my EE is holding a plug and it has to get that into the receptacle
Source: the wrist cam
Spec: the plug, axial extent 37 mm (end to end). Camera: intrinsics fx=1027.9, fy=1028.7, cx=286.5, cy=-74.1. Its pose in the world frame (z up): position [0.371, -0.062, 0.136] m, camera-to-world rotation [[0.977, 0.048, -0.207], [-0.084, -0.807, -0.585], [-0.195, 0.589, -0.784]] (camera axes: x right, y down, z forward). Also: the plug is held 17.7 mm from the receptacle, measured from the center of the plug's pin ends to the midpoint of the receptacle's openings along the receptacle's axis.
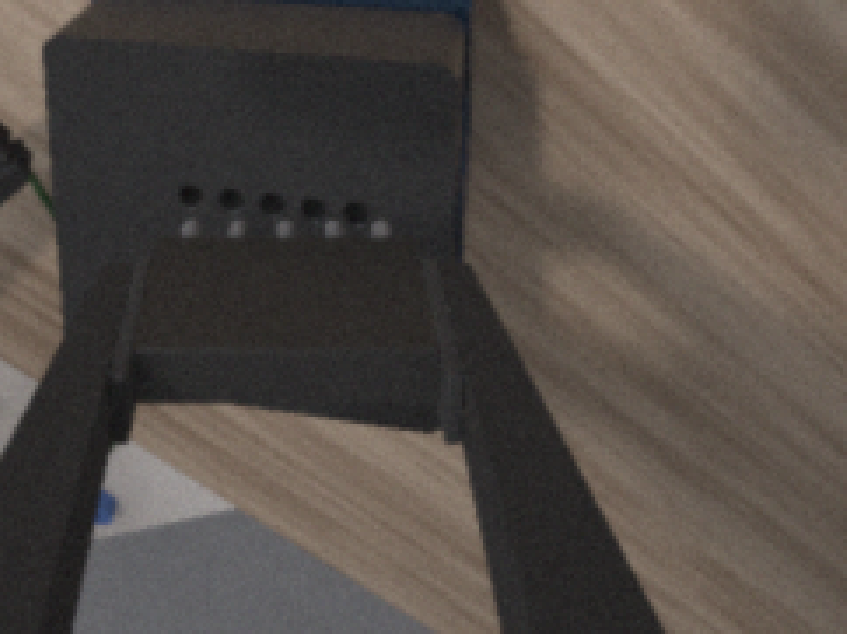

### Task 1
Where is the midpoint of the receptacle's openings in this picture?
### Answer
[272, 205]
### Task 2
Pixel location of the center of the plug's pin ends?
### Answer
[287, 228]
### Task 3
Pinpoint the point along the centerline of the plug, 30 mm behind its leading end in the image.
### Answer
[287, 345]
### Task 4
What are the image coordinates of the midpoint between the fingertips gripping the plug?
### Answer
[287, 286]
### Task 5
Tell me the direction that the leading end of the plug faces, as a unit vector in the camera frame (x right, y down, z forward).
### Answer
[0.00, -0.26, 0.97]
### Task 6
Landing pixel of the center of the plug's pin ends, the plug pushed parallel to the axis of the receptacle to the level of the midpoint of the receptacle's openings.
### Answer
[307, 177]
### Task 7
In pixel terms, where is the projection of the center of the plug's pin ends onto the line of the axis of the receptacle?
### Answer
[248, 259]
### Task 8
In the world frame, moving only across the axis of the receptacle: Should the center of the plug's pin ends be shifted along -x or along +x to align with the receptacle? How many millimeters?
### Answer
-x, 7 mm
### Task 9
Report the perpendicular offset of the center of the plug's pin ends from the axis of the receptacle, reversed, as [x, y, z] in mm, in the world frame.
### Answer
[-6.8, -6.3, 2.4]
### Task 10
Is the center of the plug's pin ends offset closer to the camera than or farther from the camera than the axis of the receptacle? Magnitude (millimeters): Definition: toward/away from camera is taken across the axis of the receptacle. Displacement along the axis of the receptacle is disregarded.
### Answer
closer, 9 mm
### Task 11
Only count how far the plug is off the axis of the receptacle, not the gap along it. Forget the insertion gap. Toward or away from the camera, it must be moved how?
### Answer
Away from the camera
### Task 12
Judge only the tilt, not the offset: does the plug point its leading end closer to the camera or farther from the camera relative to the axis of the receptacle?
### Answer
farther
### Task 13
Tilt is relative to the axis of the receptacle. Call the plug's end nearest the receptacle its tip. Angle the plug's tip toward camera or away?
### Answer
toward
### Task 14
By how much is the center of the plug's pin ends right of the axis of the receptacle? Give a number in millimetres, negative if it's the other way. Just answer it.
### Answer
4
